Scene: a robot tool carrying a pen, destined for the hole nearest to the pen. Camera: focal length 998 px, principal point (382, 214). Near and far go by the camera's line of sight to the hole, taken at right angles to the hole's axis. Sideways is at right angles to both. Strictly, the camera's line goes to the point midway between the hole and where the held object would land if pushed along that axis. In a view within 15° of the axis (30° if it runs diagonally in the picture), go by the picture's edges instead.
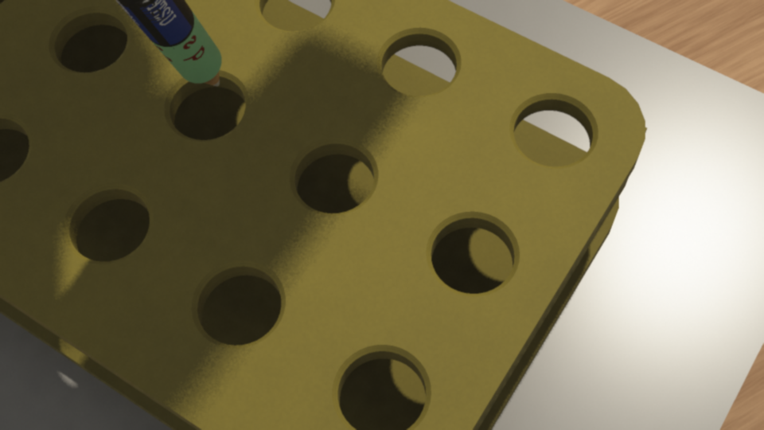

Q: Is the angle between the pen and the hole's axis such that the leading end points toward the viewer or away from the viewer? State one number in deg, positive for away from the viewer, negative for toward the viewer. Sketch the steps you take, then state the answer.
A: If it were straight, the pen would be seen about 36° from end-on
It's seen about 21° from end-on
Its back end leans 36 - 21 = 15° toward the viewer, so its leading end points away from the viewer
Answer: 15
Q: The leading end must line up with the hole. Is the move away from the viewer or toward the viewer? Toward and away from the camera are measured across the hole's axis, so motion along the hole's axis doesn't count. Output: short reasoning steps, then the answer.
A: Leading end at (217, 84), hole at (206, 104)
Gap along the axis ≈ 8.6 mm
Pushed straight in, it lands at (224, 107)
Its miss has a component of 8.1 px toward the viewer
Scale that way ≈ 3.99 px/mm
Offset = 8.1 / 3.99 = 2.0 mm
Answer: Away
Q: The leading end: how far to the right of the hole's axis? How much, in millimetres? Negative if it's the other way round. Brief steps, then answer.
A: Leading end at (217, 84), hole at (206, 104)
Gap along the axis ≈ 8.6 mm
Pushed straight in, it lands at (224, 107)
Its miss has a component of 16.3 px to the right
Scale that way ≈ 4.83 px/mm
Offset = 16.3 / 4.83 = 3.4 mm
Answer: 3.4
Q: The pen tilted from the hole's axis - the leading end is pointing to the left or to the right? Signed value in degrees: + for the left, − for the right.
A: -7
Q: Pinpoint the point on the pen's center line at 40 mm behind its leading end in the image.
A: (160, 11)
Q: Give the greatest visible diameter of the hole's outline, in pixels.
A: 77 px
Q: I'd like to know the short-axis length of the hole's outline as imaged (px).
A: 63 px
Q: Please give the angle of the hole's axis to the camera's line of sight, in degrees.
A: 35°
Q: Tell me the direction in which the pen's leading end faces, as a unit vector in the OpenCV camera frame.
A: [0.07, 0.17, 0.98]
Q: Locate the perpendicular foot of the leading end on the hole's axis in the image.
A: (198, 81)
